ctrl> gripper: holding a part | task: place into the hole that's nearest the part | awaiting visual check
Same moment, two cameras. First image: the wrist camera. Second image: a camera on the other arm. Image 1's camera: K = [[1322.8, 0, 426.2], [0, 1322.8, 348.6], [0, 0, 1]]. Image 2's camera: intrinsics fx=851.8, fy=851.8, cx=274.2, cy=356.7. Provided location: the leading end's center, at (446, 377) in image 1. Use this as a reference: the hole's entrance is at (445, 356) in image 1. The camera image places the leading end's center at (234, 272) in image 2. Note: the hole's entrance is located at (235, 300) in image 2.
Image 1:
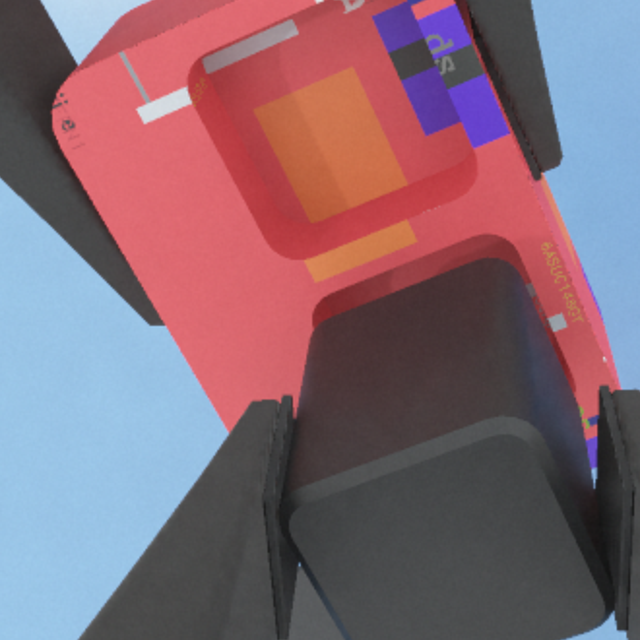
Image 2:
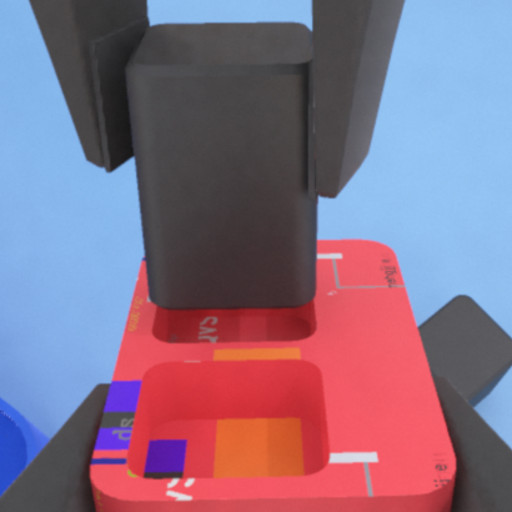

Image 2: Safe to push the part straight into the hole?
Yes. It's lined up and straight, so slide it straight in.

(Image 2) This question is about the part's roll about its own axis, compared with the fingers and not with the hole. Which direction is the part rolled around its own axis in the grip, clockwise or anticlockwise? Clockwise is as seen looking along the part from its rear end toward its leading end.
Anticlockwise
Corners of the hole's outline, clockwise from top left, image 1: (299, 305), (505, 223), (585, 405), (391, 476)
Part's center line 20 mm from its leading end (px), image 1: (448, 464)
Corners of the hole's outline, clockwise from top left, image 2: (164, 265), (310, 262), (318, 340), (149, 344)
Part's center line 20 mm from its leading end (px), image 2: (229, 163)
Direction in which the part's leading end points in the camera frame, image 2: [0.01, 0.83, 0.56]
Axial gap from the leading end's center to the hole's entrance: 5.4 mm
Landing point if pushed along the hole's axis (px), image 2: (235, 299)
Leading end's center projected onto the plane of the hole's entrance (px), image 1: (446, 356)
